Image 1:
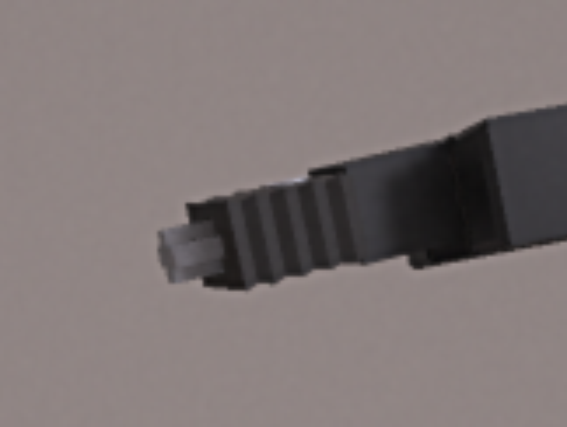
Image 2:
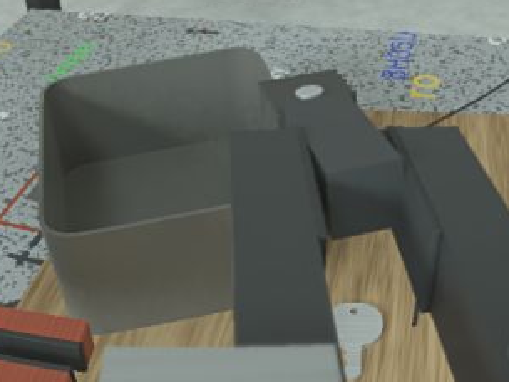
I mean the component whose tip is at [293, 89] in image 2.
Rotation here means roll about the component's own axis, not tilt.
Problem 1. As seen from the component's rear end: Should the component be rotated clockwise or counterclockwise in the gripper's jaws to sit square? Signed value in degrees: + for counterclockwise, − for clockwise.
-7
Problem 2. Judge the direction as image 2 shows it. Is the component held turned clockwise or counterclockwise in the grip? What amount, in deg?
7° counterclockwise
